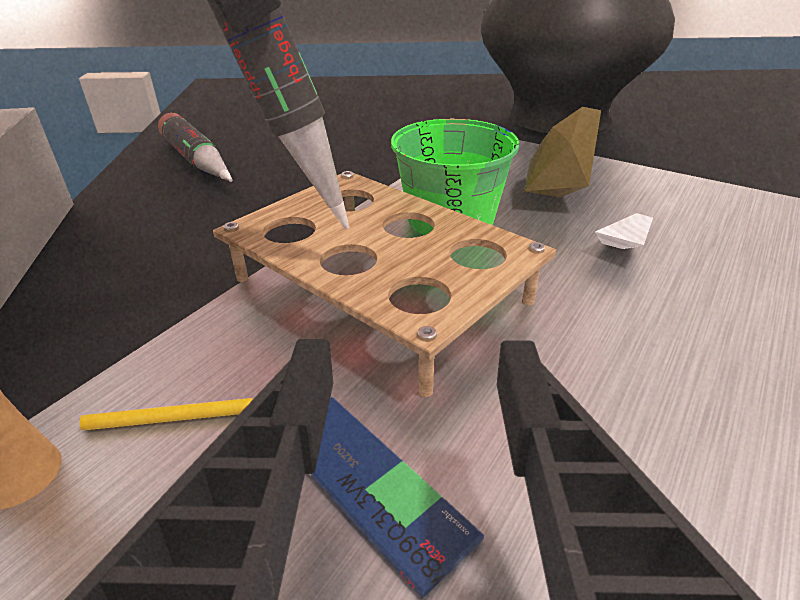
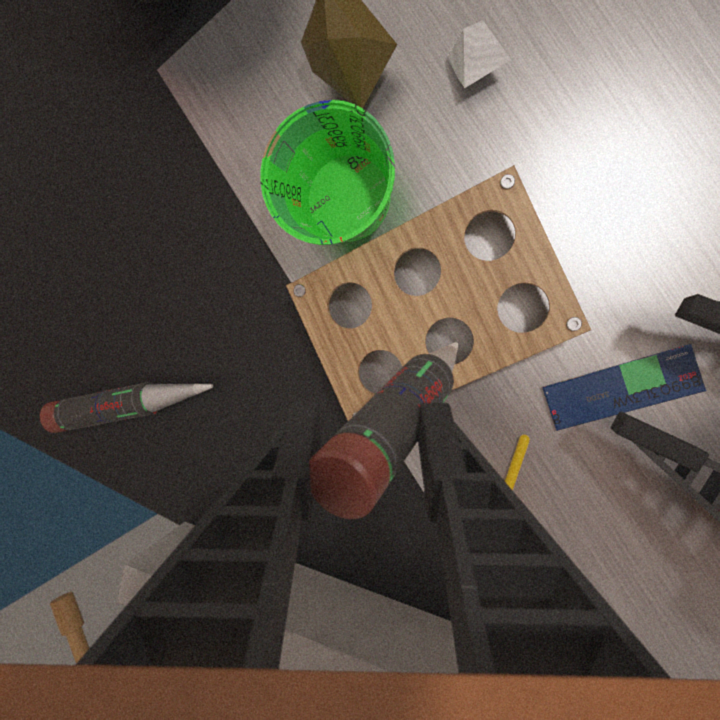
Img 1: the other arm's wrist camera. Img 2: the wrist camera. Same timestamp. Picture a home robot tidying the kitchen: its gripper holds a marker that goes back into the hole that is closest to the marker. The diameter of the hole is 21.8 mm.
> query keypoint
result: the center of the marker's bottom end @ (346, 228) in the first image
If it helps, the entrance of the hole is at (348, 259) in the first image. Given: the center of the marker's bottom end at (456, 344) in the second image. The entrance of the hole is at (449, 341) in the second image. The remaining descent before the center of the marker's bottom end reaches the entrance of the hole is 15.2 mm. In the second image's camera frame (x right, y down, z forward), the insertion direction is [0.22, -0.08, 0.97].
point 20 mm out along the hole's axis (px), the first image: (344, 211)
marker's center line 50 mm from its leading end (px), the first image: (283, 89)
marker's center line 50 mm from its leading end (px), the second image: (417, 390)
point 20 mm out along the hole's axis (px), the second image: (447, 343)
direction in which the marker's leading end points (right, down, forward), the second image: [0.43, -0.35, 0.83]
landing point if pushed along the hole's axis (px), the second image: (456, 343)
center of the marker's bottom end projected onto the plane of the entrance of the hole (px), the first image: (349, 263)
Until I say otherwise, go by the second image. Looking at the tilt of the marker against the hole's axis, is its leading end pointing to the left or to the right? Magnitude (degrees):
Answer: right, 13 deg
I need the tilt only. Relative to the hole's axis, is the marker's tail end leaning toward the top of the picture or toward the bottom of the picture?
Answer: down
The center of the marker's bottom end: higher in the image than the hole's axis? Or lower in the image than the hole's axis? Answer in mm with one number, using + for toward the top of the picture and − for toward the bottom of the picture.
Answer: -1
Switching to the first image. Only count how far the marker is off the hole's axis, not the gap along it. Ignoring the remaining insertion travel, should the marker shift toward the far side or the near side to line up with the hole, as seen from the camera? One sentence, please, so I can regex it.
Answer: It should shift toward the far side.
